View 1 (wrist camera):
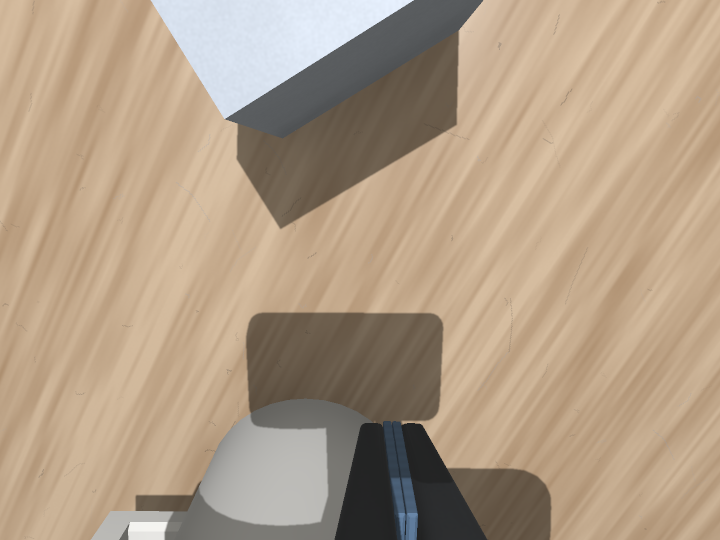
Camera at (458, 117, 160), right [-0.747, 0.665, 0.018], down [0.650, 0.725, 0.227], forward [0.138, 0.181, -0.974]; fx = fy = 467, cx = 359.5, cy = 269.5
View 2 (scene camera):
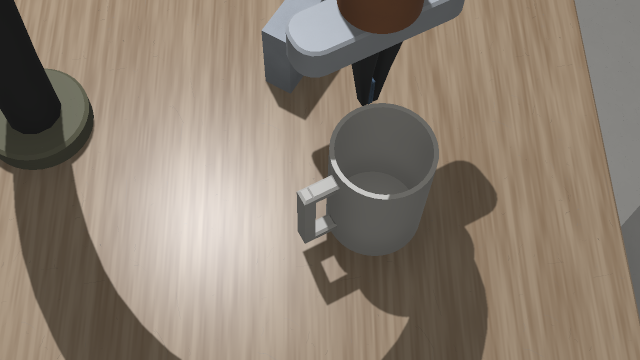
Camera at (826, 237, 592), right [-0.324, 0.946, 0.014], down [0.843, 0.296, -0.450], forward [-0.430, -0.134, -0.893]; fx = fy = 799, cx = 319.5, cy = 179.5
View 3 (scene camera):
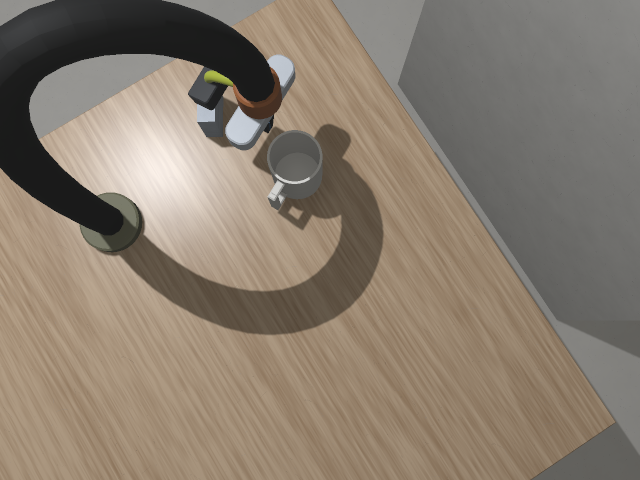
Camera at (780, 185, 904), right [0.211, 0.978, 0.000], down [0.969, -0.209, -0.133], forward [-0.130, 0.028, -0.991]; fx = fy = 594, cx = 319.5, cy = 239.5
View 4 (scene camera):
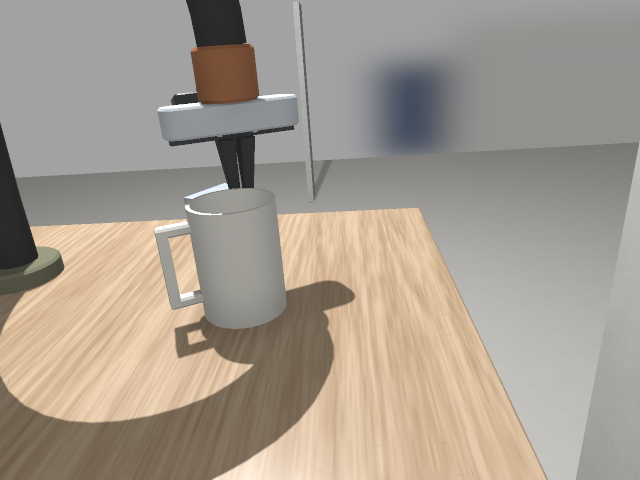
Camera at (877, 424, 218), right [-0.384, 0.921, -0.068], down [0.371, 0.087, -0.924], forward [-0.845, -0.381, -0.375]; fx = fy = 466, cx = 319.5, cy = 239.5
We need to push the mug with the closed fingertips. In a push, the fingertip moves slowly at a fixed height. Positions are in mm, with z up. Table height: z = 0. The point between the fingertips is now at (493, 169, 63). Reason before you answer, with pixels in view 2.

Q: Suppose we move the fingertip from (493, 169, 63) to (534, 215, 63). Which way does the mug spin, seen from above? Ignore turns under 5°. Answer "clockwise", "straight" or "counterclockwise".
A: Center of mass: (370, 190)
Path: (367, 99) to (408, 160)
Looking along the push, its line passes 32 mm left of the center of mass.
Pushing on the left turns it clockwise.
Answer: clockwise
